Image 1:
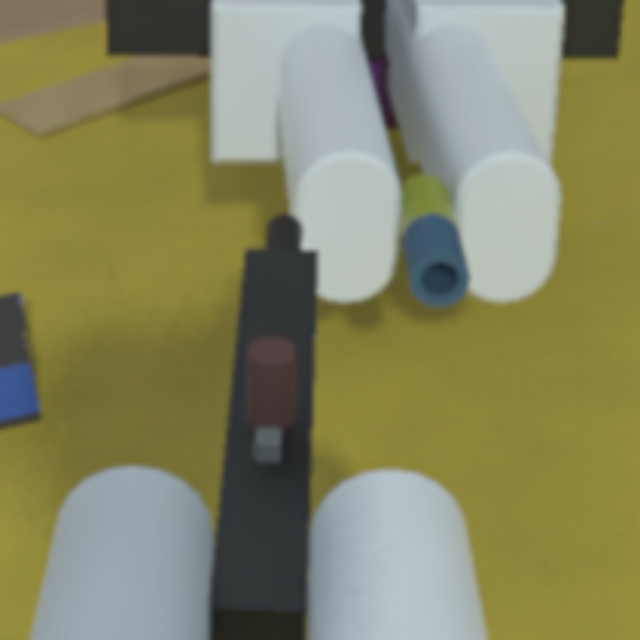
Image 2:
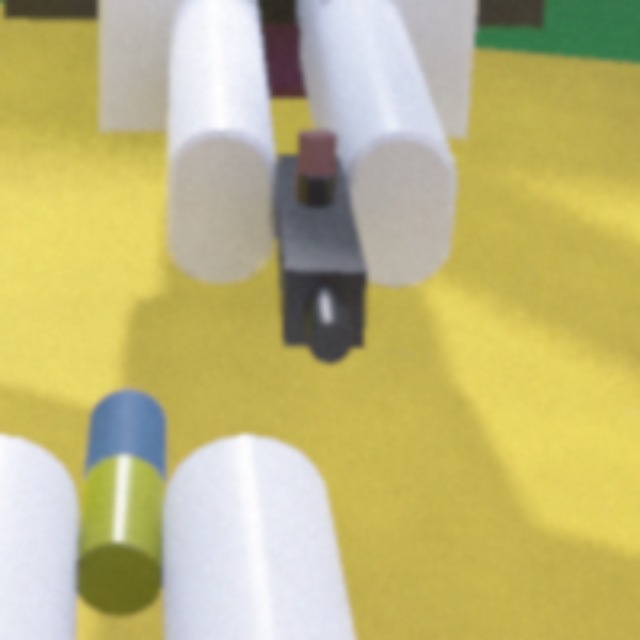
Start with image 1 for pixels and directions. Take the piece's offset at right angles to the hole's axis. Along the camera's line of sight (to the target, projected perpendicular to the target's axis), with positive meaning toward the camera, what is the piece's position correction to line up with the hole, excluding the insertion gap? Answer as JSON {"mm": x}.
{"mm": -10}
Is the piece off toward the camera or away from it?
toward
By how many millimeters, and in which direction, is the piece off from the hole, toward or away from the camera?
10 mm toward the camera
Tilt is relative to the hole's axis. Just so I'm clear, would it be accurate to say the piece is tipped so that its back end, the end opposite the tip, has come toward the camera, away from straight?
No
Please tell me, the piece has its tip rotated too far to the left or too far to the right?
Too far to the right.
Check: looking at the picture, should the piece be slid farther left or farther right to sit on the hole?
Farther right
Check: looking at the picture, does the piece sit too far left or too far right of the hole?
Too far left
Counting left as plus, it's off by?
17 mm
